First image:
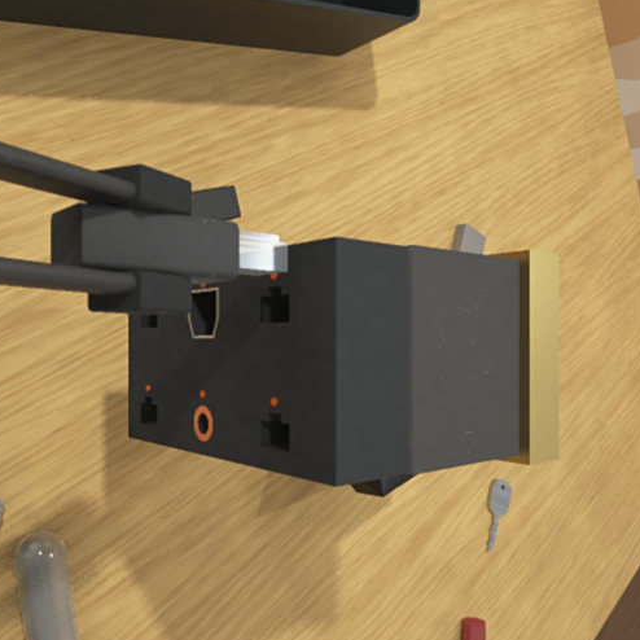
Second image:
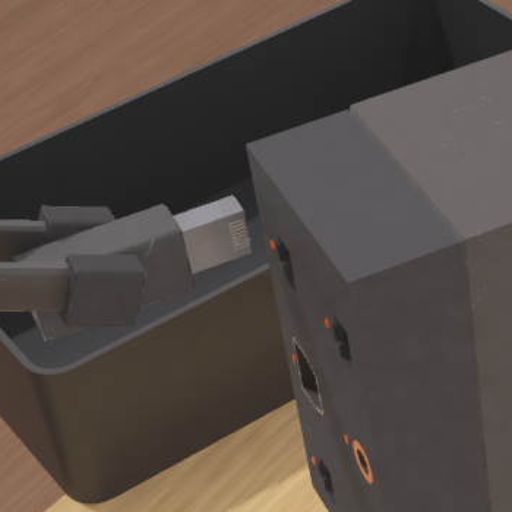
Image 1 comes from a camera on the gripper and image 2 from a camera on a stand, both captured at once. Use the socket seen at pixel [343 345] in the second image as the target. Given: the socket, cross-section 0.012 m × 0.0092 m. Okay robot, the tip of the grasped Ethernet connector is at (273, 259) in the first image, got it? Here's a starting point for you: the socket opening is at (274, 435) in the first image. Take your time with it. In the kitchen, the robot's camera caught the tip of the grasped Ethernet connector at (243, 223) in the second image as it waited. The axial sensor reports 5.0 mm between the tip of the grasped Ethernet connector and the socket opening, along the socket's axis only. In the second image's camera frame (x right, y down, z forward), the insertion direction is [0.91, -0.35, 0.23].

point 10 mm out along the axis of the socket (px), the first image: (241, 439)
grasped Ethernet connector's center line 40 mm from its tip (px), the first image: (113, 244)
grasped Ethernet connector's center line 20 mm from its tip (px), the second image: (158, 253)
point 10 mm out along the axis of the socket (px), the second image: (299, 362)
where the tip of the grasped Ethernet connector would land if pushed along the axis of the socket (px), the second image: (264, 216)
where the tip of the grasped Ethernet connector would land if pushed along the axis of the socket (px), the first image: (289, 261)
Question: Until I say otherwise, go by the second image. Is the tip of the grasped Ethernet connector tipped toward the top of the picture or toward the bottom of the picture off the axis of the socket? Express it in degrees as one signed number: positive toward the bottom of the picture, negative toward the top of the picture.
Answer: 0
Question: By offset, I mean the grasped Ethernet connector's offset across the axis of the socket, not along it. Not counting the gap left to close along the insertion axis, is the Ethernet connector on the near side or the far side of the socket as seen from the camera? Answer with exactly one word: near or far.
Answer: far
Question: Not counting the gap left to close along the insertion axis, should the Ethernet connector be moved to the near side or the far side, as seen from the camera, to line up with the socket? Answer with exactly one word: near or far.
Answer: near
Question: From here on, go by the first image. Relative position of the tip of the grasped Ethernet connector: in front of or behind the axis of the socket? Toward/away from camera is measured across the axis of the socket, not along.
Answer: in front
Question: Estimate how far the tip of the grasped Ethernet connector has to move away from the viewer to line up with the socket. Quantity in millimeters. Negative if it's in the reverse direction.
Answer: 7
